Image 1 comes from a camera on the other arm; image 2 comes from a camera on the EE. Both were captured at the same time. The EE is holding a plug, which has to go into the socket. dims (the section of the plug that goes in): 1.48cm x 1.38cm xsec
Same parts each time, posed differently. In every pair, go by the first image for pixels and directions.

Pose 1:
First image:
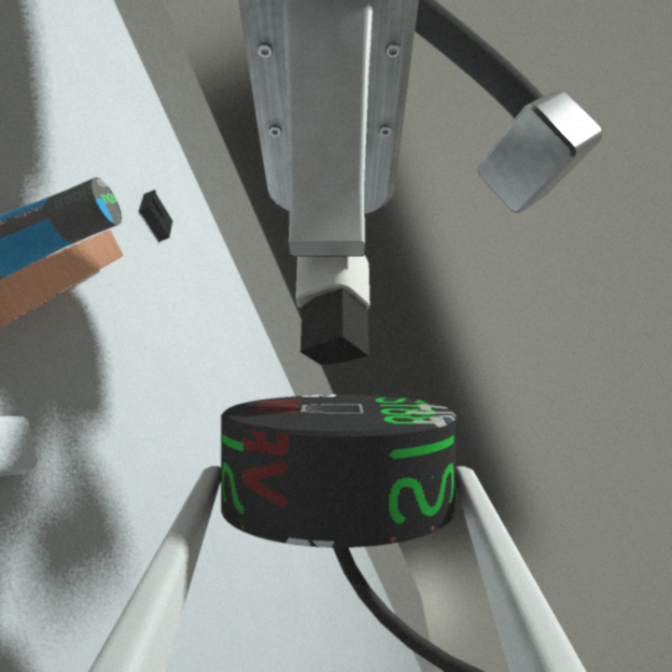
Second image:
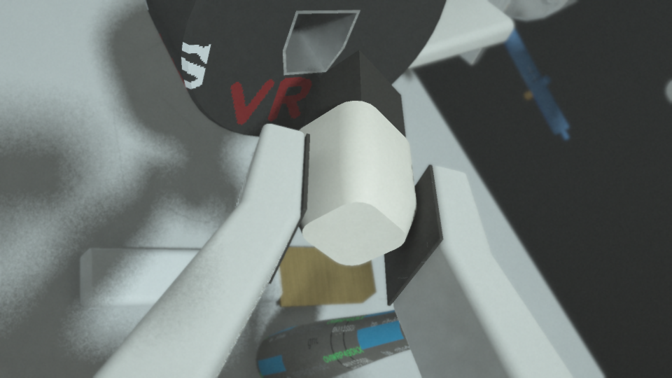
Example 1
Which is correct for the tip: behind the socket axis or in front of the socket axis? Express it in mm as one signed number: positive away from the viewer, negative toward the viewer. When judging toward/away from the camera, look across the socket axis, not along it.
0.0

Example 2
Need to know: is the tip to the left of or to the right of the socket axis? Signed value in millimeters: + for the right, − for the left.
0.2

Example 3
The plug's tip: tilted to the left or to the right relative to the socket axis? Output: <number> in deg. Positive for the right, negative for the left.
0

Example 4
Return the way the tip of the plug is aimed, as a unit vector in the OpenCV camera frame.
[0.00, 0.89, -0.46]

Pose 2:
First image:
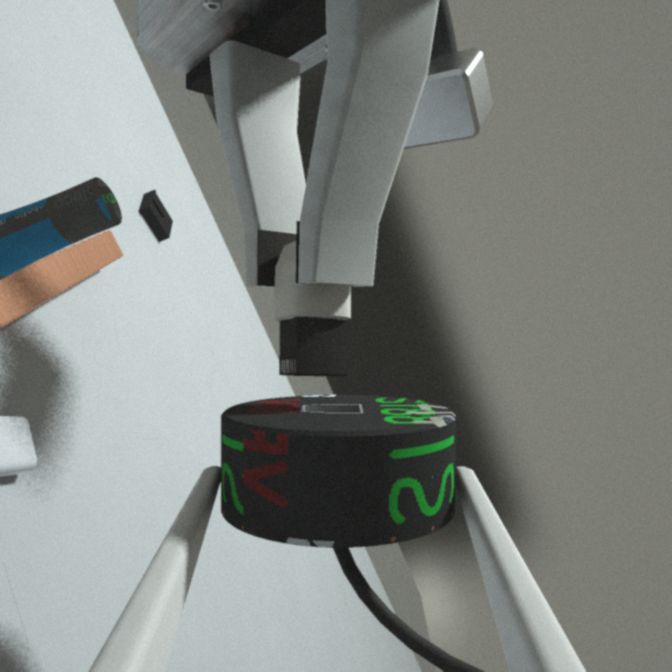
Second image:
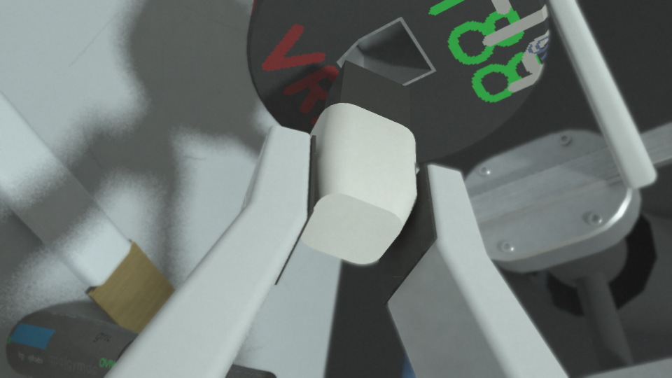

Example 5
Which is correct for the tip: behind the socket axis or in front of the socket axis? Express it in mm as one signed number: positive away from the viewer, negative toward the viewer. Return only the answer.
0.2

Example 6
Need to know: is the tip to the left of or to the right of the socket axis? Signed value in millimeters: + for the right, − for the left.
-5.6

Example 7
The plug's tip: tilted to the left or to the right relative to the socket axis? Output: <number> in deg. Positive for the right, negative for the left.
0

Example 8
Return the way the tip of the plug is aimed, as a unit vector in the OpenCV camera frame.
[0.00, 1.00, -0.10]

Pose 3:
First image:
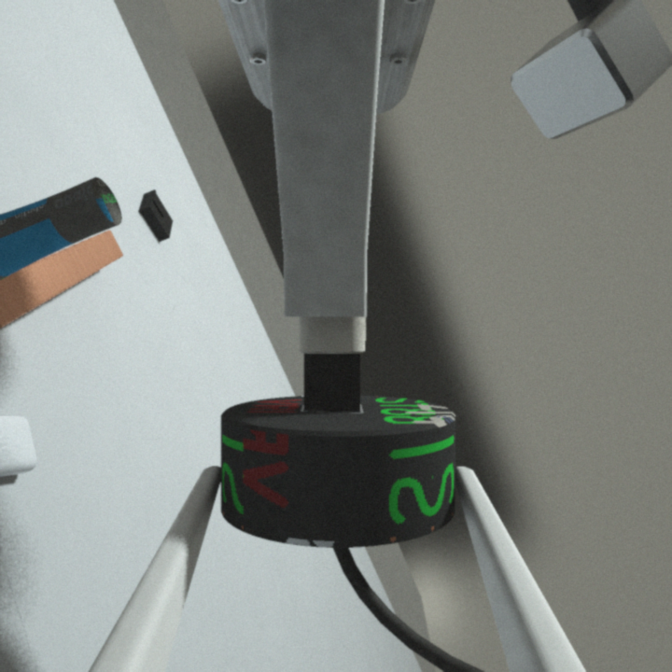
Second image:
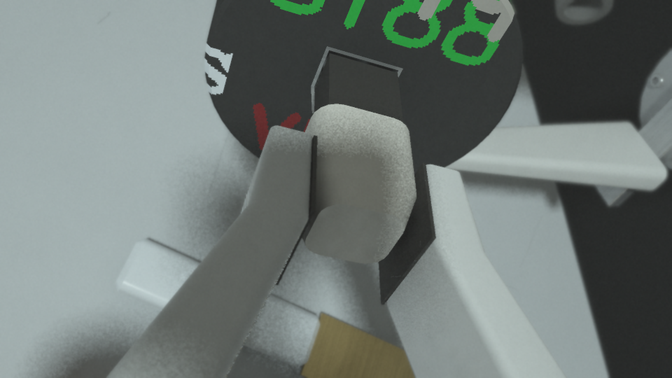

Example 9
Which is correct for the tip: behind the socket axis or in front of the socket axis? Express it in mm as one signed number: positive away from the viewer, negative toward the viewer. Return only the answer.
0.0

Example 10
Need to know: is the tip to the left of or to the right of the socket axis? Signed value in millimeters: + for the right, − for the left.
0.0

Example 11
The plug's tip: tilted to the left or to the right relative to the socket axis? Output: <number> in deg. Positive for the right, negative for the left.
0

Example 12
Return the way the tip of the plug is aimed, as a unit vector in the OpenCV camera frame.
[0.00, 1.00, 0.03]
